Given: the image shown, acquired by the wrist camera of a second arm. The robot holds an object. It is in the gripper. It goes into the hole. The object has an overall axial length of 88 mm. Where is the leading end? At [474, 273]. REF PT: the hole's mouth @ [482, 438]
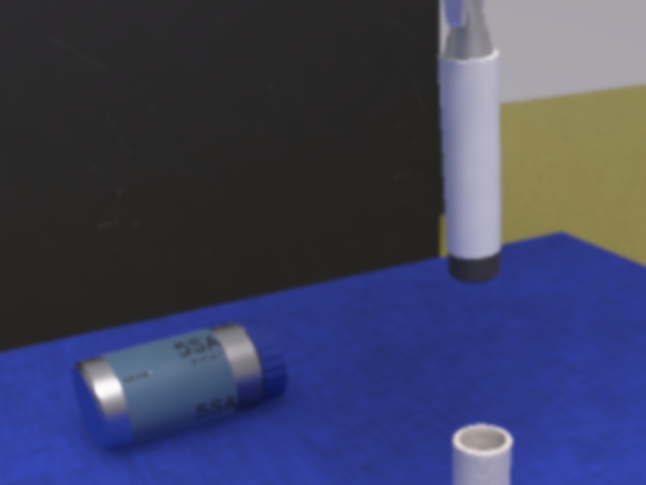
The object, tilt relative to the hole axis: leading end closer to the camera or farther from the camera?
Farther
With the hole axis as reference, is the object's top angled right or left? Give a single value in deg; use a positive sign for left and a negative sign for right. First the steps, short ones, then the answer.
Leading end at [474, 273]
50 mm back along its center line: [470, 113]
If it were straight, that would be at [477, 110]
The difference has a component of 7.2 px left
At about 3.36 px/mm, that's 7.2 / 3.36 = 2.1 mm
Its top leans asin(2.1 / 50) = 2° that way, so its leading end points right
Final answer: 2
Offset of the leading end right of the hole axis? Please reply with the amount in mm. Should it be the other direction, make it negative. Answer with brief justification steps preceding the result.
Leading end at [474, 273], hole at [482, 438]
Gap along the axis ≈ 60.5 mm
Pushed straight in, it lands at [471, 433]
Its miss has a component of 11.0 px left
Scale that way ≈ 2.74 px/mm
Offset = 11.0 / 2.74 = 4.0 mm
Final answer: -4.0
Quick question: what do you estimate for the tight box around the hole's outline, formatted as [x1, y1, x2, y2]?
[458, 427, 506, 451]
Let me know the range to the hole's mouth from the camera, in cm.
33.5 cm
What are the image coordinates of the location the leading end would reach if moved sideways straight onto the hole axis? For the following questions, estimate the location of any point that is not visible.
[486, 277]
